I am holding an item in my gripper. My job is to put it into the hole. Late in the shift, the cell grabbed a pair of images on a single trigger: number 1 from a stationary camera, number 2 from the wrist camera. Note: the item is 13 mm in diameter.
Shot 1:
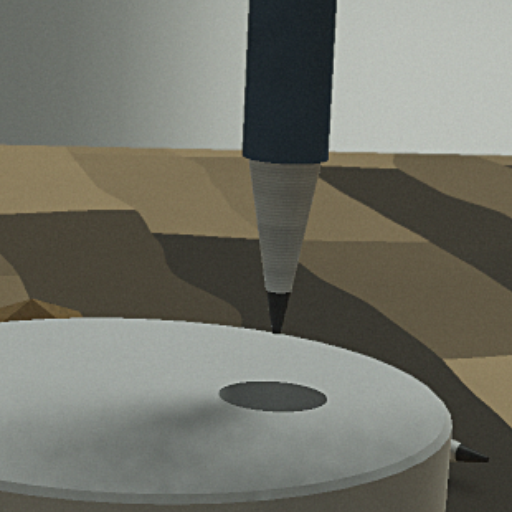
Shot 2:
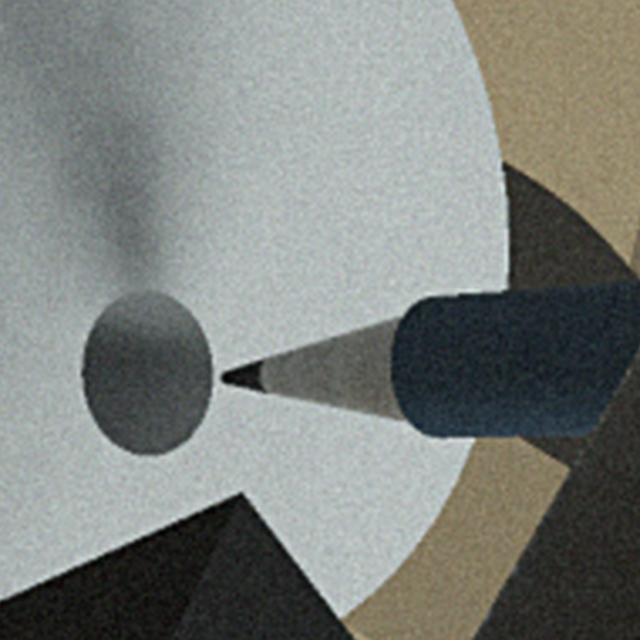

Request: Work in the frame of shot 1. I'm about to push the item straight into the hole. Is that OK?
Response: Yes. It's lined up and straight, so slide it straight in.
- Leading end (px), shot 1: (276, 333)
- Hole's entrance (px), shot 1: (272, 396)
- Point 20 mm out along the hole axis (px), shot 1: (280, 268)
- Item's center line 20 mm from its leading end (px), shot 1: (282, 204)
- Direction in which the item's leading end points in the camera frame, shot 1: [-0.06, 0.97, 0.22]
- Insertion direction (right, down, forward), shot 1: [-0.07, 0.97, 0.23]
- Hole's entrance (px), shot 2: (150, 373)
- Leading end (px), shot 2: (224, 377)
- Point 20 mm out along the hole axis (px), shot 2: (294, 367)
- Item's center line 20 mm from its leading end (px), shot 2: (378, 370)
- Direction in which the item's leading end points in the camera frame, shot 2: [-0.85, 0.04, 0.52]
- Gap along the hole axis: 10 mm
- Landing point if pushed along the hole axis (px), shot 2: (157, 380)
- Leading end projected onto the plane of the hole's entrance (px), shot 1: (272, 394)

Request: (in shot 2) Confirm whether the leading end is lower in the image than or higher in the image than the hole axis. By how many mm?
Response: 1 mm lower

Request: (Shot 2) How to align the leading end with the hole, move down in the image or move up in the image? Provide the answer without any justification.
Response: Up
